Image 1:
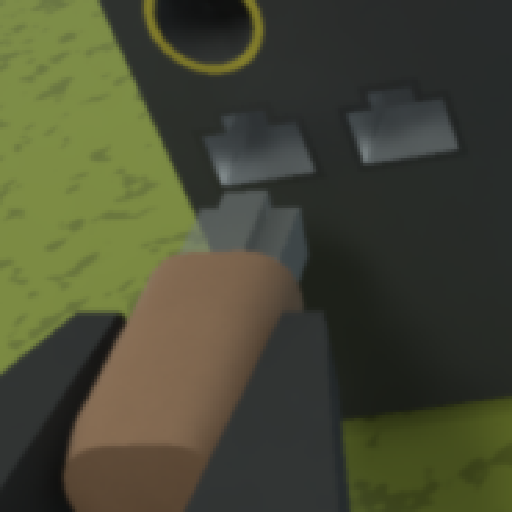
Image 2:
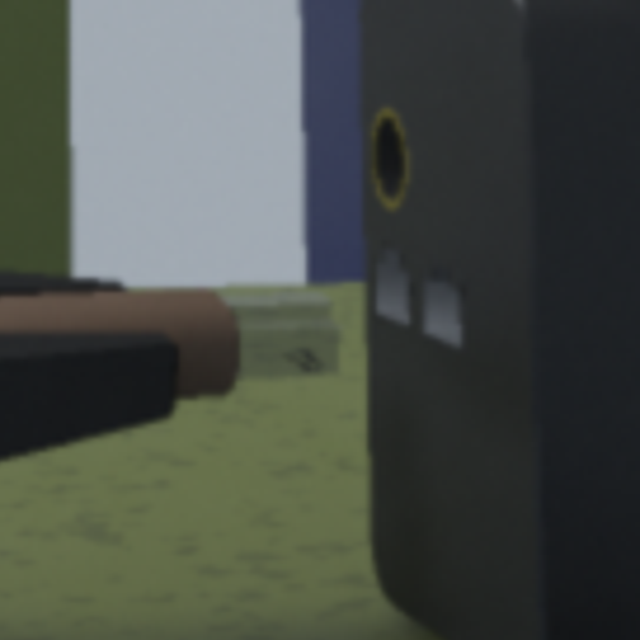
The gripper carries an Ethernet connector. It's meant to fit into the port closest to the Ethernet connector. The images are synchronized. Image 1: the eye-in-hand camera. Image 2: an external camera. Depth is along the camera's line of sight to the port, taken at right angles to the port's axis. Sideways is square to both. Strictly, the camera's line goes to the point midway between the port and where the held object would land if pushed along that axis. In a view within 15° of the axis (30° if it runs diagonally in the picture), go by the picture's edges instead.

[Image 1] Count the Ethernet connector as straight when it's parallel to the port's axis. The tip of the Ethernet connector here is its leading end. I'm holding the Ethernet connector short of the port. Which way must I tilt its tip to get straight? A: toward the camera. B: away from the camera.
A

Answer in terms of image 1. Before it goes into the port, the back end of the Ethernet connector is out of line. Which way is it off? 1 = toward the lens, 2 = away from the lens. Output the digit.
1

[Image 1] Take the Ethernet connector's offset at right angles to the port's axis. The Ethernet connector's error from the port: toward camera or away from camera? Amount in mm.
Away from camera, 4 mm.

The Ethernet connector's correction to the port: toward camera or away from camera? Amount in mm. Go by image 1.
Toward camera, 4 mm.

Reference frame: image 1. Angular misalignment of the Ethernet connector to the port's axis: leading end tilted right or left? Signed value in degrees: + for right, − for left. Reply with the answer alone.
-1

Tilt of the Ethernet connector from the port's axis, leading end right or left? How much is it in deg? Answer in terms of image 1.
Left, 1 degree

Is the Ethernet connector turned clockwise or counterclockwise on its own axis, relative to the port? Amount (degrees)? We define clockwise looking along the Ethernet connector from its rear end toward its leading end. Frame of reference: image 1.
Clockwise, 10 degrees
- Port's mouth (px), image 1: x=258, y=154
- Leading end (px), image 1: x=255, y=231
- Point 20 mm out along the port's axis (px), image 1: x=216, y=241
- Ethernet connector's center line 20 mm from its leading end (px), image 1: x=218, y=320
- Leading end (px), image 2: x=323, y=336
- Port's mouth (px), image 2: x=392, y=292
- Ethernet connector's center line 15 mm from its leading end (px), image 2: x=219, y=341
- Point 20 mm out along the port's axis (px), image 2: x=252, y=303
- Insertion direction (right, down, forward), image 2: [0.94, 0.00, 0.34]
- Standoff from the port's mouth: 10 mm
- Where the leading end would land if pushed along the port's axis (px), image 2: x=393, y=330
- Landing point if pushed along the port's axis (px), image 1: x=275, y=188

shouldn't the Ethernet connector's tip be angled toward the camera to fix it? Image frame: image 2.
yes

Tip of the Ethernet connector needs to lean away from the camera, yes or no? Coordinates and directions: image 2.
No
